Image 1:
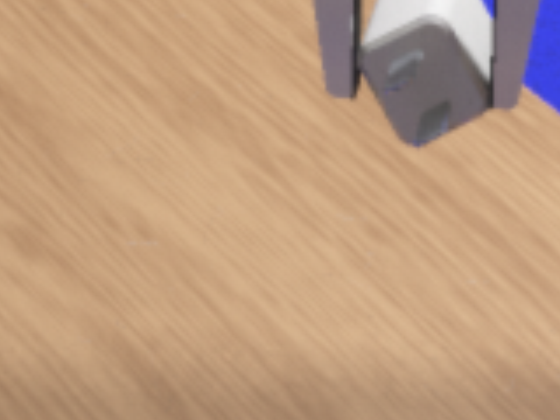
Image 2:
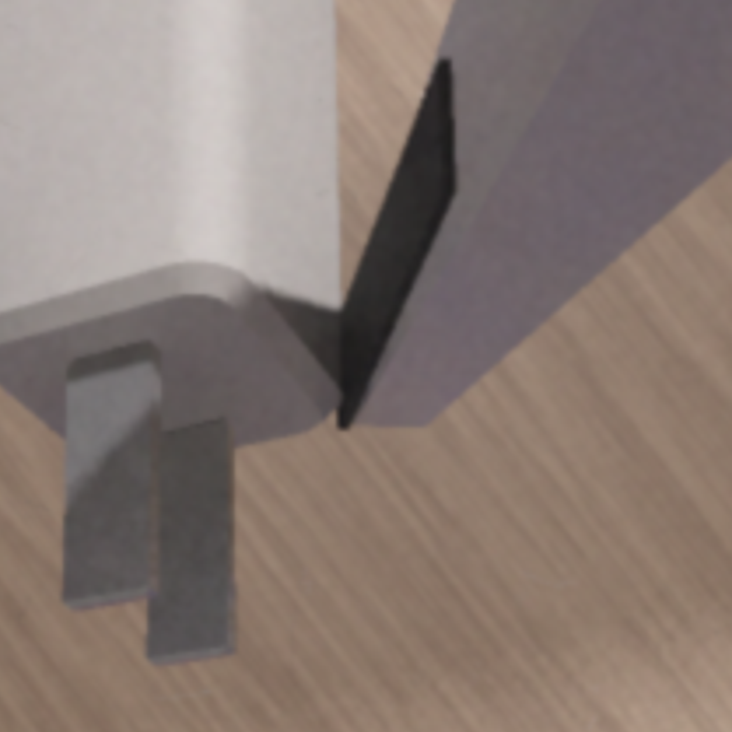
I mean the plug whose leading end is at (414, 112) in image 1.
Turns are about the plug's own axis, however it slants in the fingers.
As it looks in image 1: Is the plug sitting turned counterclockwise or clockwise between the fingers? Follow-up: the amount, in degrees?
Counterclockwise, 31 deg

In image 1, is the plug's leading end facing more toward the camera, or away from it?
Toward

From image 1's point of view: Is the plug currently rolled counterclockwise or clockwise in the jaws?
Counterclockwise

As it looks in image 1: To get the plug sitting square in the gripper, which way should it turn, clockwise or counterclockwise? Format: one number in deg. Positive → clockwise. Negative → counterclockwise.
+31

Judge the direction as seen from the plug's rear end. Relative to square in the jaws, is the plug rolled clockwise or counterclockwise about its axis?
Clockwise
